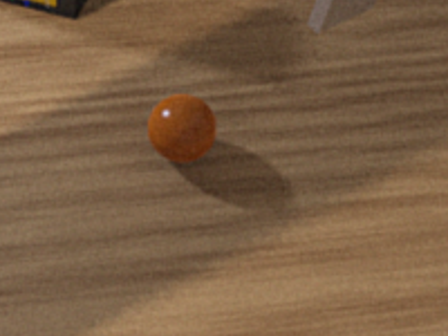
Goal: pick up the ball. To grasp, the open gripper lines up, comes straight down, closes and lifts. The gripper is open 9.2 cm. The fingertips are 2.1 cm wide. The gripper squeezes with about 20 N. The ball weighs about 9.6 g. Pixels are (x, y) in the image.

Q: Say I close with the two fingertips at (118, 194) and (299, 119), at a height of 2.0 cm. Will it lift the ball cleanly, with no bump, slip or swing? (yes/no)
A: no
